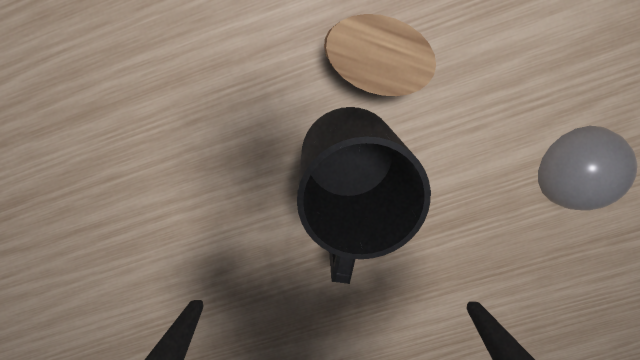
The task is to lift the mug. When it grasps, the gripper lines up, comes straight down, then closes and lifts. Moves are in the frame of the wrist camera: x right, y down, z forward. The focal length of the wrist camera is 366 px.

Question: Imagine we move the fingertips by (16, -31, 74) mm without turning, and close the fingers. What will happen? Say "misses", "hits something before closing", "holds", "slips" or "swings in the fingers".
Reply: holds

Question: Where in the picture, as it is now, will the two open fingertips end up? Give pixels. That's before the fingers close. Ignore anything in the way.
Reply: (273, 204) and (442, 206)

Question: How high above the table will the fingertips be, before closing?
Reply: 85 mm

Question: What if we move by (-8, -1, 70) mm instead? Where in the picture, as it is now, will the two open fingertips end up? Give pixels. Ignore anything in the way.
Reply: (229, 260) and (402, 261)

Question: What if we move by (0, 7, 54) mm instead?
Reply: (236, 283) and (425, 284)

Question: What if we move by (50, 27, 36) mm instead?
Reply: (336, 336) and (543, 337)

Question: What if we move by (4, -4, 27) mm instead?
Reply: (233, 273) and (452, 275)

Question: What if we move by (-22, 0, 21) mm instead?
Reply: (166, 287) and (394, 288)
